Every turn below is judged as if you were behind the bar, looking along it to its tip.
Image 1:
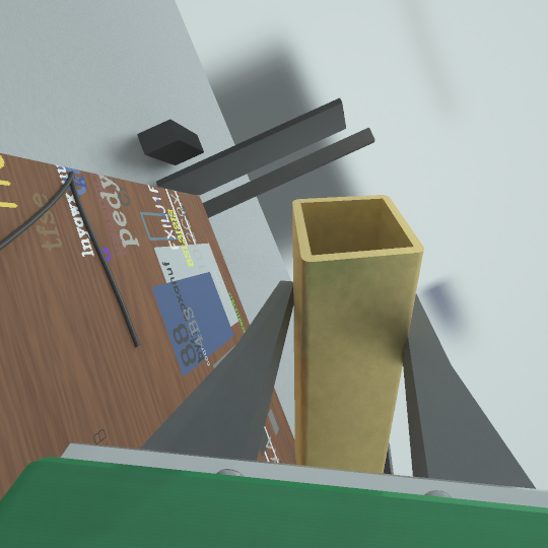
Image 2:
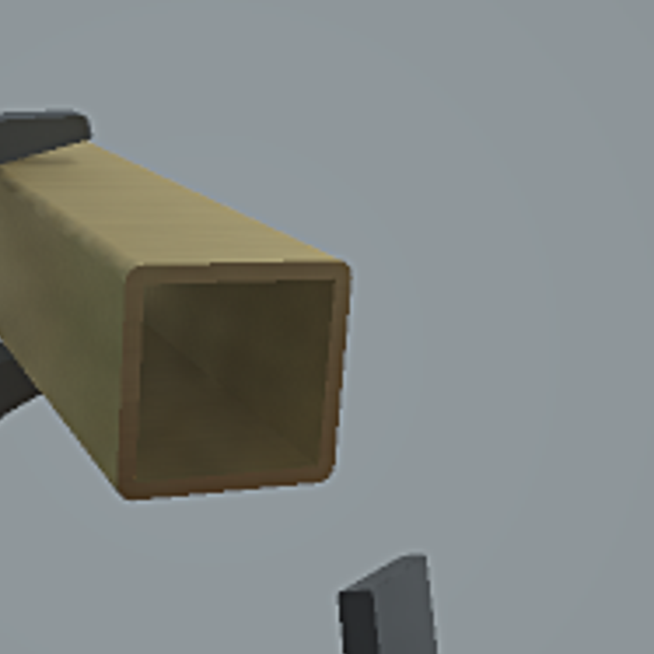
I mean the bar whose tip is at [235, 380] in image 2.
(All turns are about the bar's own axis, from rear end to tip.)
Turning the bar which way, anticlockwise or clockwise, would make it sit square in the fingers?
Clockwise
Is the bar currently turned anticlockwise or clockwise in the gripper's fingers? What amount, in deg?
15° anticlockwise
